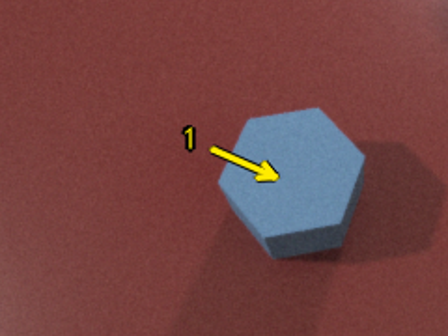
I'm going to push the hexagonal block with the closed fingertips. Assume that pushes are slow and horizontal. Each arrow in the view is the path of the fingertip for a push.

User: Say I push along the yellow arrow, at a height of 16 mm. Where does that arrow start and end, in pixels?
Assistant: From [213, 149] to [274, 176]

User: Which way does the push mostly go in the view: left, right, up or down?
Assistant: right

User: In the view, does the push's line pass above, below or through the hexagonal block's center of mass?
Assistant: Through it

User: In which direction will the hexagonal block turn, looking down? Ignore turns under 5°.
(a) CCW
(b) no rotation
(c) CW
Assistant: b
